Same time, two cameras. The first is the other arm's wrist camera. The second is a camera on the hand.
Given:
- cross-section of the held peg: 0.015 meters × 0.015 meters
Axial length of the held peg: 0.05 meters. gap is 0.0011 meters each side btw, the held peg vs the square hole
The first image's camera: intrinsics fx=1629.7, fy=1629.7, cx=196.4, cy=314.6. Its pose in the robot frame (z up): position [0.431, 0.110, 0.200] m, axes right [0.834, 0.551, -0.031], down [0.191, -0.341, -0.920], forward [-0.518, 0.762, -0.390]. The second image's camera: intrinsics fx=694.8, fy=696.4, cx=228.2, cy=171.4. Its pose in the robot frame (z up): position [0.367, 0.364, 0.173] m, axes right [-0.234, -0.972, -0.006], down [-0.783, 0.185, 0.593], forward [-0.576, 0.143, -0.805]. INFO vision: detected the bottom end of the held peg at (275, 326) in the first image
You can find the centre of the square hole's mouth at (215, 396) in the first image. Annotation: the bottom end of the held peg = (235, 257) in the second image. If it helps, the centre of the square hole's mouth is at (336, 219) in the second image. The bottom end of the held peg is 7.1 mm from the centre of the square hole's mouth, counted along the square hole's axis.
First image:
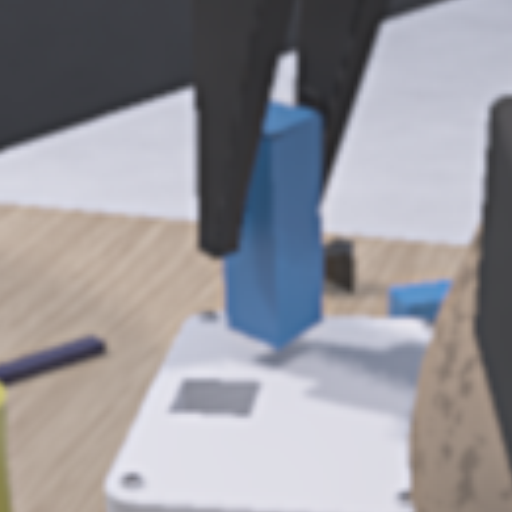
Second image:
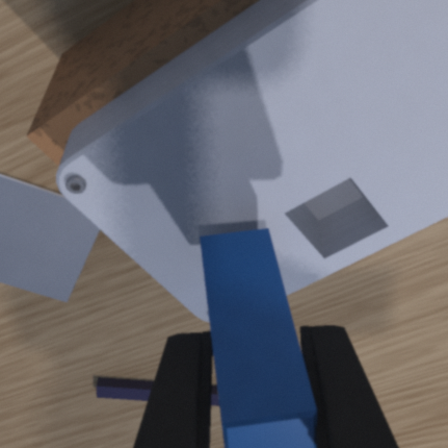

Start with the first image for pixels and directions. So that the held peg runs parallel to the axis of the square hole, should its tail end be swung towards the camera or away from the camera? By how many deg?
Away, 8 degrees

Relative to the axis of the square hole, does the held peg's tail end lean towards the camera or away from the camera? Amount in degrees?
Towards, 8 degrees

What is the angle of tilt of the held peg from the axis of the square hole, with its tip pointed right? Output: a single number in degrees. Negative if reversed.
+1

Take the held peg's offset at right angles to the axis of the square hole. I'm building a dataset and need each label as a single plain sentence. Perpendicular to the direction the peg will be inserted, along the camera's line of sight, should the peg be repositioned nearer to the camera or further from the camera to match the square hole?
It should be repositioned nearer to the camera.

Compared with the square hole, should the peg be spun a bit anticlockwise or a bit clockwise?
anticlockwise

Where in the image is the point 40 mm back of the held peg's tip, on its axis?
(268, 159)

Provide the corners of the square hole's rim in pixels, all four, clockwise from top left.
(183, 377), (262, 381), (250, 417), (167, 412)

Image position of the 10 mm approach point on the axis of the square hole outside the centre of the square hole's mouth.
(214, 352)

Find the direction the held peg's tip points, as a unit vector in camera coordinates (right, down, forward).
[0.06, 0.86, 0.51]

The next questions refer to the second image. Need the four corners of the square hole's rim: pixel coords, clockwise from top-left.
(284, 213), (350, 177), (388, 226), (324, 258)

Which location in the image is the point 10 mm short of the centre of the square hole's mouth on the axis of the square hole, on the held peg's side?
(342, 250)

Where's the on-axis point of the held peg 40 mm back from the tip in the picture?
(262, 402)

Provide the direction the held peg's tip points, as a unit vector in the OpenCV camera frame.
[-0.11, -0.52, 0.85]

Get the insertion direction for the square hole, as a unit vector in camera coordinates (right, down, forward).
[0.01, -0.59, 0.80]

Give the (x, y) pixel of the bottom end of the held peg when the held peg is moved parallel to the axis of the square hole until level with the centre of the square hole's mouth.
(235, 236)

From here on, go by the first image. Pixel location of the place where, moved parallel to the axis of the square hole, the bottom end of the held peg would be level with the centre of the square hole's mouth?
(275, 356)

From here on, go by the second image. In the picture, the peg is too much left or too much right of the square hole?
Too much left

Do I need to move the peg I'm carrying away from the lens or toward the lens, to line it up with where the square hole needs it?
I need to move it toward the lens.
